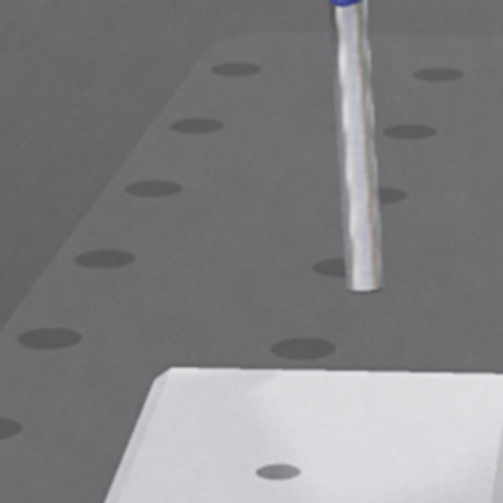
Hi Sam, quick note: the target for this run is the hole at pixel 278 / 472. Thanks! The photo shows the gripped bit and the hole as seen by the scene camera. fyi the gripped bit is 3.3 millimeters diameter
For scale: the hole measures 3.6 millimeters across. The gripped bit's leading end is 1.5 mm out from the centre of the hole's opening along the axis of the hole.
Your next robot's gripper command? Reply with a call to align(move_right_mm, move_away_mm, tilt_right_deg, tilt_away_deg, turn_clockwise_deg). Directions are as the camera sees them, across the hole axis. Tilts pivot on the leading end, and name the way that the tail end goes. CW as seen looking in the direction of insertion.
align(-7.5, -39.6, 3, -11, 0)

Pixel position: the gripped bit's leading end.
[365, 291]

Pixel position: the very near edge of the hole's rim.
[278, 480]

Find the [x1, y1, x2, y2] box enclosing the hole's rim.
[255, 463, 301, 480]

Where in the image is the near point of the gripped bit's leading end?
[365, 293]

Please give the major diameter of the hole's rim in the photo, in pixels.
46 px

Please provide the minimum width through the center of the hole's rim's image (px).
17 px

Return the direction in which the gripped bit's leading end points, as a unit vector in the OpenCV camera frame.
[0.07, 0.98, 0.18]

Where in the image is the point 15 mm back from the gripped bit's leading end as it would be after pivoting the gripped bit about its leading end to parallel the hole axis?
[364, 127]

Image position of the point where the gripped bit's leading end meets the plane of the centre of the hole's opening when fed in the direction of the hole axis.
[366, 307]
